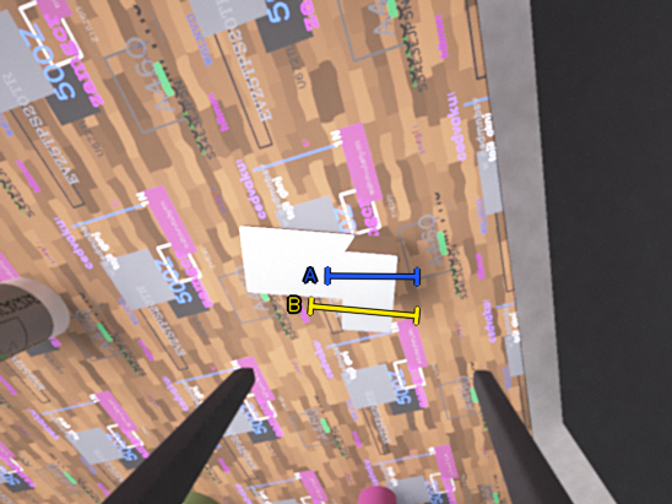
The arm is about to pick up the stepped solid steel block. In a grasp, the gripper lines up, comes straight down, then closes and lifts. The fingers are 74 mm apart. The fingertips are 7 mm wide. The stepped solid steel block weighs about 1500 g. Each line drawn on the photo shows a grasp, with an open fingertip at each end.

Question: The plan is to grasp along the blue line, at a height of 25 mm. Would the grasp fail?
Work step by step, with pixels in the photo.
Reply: Open fingertips: [327, 275] and [417, 276]
Way in: clear.
The fingers overlap it by 41 mm from their tips.
Width at the pads: 36 mm
Once gripped, the pads press on it head-on.
Weight: about 1500 g
Center of mass: [349, 274], 17 mm horizontally from the middle of where it's gripped
The pads can hold that.
Answer: No.
